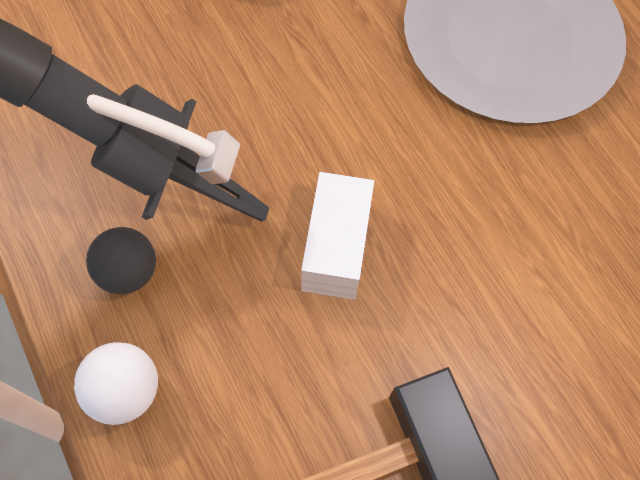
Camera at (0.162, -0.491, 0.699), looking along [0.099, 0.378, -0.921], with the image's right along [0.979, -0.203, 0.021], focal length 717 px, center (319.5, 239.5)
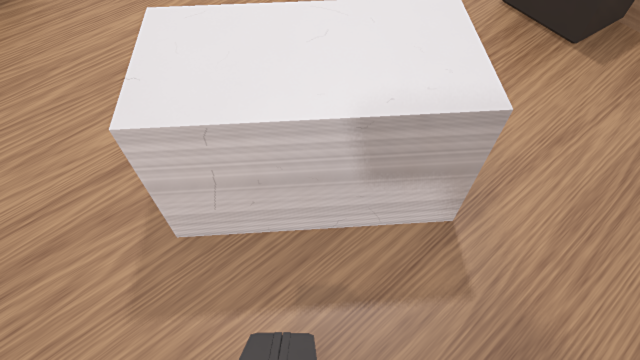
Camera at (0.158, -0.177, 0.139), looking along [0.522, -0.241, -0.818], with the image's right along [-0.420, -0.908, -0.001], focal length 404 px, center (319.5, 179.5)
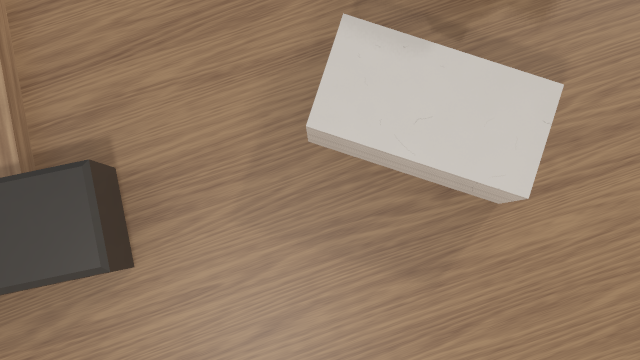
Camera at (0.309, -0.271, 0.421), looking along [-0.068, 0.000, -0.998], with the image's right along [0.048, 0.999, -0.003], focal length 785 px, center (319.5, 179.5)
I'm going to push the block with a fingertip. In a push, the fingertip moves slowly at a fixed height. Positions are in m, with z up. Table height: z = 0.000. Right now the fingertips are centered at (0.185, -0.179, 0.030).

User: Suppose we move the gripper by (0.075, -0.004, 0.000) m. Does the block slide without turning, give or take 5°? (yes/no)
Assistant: no
